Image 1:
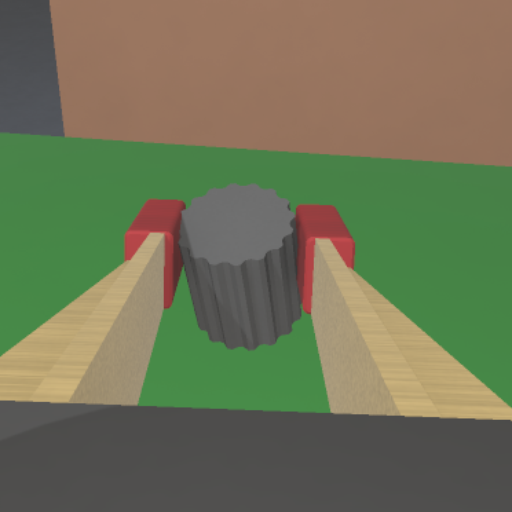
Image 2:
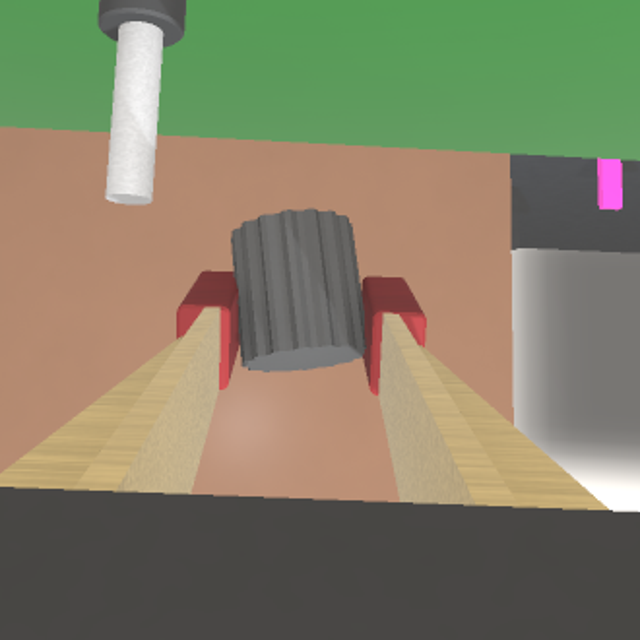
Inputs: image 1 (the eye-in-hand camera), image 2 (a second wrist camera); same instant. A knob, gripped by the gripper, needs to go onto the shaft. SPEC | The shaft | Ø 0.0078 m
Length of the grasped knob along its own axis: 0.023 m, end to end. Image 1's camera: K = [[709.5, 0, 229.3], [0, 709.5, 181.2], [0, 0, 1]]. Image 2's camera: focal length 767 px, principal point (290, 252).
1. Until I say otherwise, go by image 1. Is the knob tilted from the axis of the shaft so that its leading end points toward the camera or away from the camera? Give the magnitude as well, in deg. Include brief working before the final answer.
Leading end at (248, 306)
20 mm back along its center line: (236, 234)
If it were straight, that would be at (252, 224)
The difference has a component of 10.4 px toward the camera
At about 3.16 px/mm, that's 10.4 / 3.16 = 3.3 mm
Its back end leans asin(3.3 / 20) = 9° that way, so its leading end points away from the camera
=> 9 deg away

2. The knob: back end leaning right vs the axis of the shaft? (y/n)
No

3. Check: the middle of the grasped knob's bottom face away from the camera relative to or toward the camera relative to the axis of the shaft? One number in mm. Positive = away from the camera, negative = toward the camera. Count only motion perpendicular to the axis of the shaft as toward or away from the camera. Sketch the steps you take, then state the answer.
Image 1: leading end at (248, 306), shaft at (391, 349)
Image 2: leading end at (291, 231), shaft at (128, 199)
Let g be the gap along the axis, d the offset away from image 1's camera, and s the offset to the right in image 1
s ≈ -28.8 mm
In image 1 it looks 1.7 mm out along the axis: 0.73 g + 0.67 d + 0.09 s = 1.7
In image 2 it looks 3.3 mm out along the axis: 0.97 g + 0.22 d + 0.02 s = 3.3
Solving: g = 3.4 mm, d = 2.7 mm
=> 2.7

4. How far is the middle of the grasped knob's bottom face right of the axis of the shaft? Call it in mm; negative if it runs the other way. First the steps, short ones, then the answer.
Leading end at (248, 306), shaft at (391, 349)
Gap along the axis ≈ 3.2 mm
Pushed straight on, it lands at (248, 318)
Its miss has a component of 145.7 px left
Scale that way ≈ 5.07 px/mm
Offset = 145.7 / 5.07 = 28.7 mm
=> -28.7
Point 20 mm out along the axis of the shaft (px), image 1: (406, 267)
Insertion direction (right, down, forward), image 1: [-0.02, 0.85, 0.52]
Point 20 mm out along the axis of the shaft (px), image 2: (120, 315)
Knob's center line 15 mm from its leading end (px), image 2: (300, 312)
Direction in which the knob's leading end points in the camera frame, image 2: [-0.10, -0.95, 0.31]
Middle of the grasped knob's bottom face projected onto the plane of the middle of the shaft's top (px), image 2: (292, 214)

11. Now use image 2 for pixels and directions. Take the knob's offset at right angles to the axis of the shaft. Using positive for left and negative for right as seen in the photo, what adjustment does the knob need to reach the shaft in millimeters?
+28.7 mm

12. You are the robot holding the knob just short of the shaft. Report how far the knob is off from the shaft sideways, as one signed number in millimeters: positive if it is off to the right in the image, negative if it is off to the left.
+28.7 mm

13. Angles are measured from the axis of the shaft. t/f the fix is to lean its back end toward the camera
false

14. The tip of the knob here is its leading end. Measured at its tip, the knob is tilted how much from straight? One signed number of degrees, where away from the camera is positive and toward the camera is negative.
+9°
